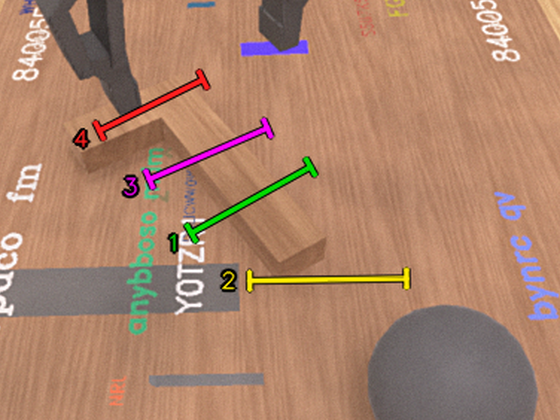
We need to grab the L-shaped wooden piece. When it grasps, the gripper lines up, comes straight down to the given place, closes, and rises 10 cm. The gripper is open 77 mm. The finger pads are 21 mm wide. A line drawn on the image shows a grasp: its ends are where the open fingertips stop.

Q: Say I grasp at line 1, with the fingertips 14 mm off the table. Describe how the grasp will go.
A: It's held firmly, and lifts cleanly.
